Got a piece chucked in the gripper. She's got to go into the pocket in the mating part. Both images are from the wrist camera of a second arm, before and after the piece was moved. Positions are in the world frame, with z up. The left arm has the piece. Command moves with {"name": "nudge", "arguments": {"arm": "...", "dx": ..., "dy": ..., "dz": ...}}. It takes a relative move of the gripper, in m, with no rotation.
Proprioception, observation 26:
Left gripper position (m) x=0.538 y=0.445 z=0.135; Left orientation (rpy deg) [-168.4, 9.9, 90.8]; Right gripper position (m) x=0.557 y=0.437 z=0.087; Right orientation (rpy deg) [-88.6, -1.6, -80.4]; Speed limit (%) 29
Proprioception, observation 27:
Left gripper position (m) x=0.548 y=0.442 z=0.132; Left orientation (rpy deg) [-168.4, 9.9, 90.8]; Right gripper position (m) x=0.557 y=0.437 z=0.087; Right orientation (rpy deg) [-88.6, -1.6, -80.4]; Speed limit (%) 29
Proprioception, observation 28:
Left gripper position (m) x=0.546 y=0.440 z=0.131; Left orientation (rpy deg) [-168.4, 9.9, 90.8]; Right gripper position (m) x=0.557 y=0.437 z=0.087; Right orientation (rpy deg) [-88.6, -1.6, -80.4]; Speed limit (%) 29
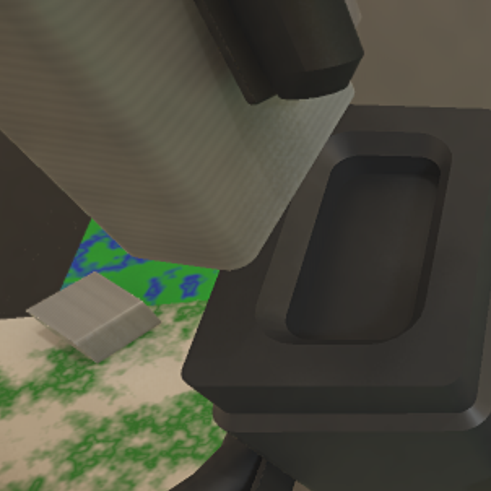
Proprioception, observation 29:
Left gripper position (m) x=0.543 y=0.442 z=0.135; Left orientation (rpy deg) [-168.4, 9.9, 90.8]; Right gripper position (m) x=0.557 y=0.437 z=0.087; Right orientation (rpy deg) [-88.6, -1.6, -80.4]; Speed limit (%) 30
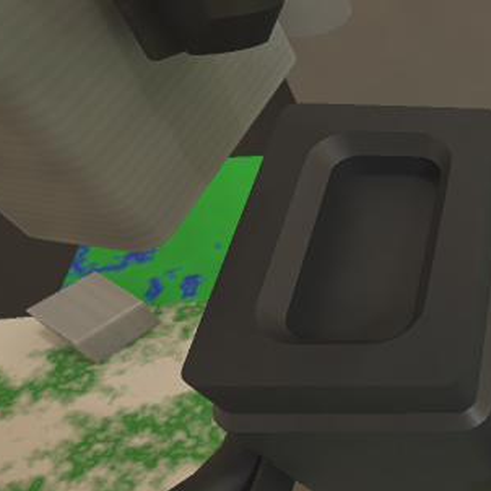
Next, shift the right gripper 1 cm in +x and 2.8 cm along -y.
{"name": "nudge", "arguments": {"arm": "right", "dx": 0.010, "dy": -0.028, "dz": 0.000}}
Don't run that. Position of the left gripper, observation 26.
x=0.538 y=0.445 z=0.135
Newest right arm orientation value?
[-88.6, -1.6, -80.4]
